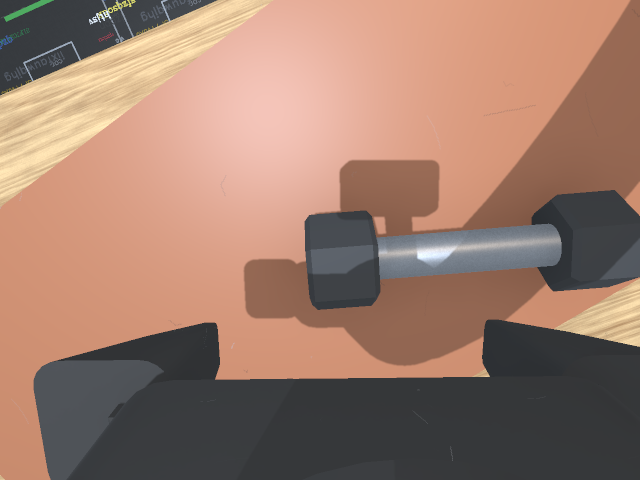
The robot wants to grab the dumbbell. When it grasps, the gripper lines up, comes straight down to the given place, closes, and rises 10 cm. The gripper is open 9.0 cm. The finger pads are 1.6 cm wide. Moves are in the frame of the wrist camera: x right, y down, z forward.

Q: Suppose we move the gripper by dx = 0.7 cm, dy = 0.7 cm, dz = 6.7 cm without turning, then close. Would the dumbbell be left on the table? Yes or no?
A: Yes

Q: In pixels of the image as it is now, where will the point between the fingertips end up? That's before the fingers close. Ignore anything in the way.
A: (354, 323)

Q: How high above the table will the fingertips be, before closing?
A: 6.1 cm

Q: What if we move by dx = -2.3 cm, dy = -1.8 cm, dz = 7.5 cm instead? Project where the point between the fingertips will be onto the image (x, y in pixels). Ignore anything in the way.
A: (295, 272)

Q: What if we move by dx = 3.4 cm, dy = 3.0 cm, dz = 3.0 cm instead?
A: (427, 397)

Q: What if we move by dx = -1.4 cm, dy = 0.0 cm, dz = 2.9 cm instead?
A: (312, 325)

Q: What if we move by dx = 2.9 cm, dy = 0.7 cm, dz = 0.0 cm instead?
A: (437, 363)
